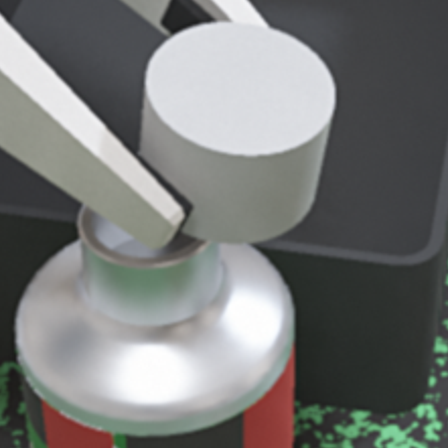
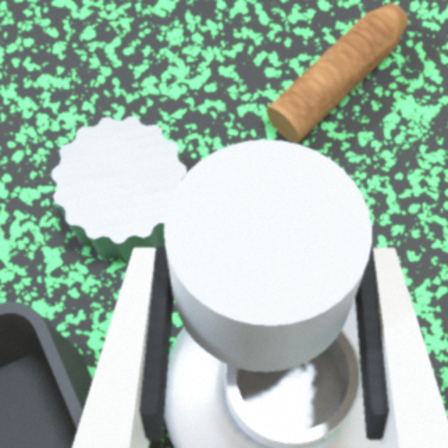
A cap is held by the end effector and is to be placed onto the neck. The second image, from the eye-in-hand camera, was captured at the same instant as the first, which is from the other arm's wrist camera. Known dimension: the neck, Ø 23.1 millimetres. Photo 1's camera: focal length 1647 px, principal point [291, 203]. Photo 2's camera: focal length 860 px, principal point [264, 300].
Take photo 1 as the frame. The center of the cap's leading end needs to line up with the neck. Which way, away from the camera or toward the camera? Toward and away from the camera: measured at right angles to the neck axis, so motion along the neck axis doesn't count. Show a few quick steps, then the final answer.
Lower end at [227, 177], neck at [149, 217]
Gap along the axis ≈ 11.2 mm
Pushed straight on, it lands at [228, 230]
Its miss has a component of 15.8 px toward the camera
Scale that way ≈ 4.14 px/mm
Offset = 15.8 / 4.14 = 3.8 mm
Answer: Away
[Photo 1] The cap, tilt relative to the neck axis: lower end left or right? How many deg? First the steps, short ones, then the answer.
Lower end at [227, 177]
10 mm back along its center line: [234, 132]
If it were straight, that would be at [226, 127]
The difference has a component of 7.4 px right
At about 6.57 px/mm, that's 7.4 / 6.57 = 1.1 mm
Its upper end leans asin(1.1 / 10) = 6° that way, so its lower end points left
Answer: Left, 6°
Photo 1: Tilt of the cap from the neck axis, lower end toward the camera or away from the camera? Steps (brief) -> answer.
If it were straight, the cap would be seen about 50° from end-on
It's seen about 43° from end-on
Its upper end leans 50 - 43 = 7° toward the camera, so its lower end points away from the camera
Answer: Away
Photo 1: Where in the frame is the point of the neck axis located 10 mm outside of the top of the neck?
[146, 170]
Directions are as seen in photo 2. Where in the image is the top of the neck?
[292, 374]
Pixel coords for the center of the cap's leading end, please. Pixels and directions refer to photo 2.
[263, 287]
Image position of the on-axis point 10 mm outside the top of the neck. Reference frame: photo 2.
[296, 365]
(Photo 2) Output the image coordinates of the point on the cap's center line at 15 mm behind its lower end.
[267, 244]
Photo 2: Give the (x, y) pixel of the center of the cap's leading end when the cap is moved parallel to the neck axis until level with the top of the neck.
[262, 303]
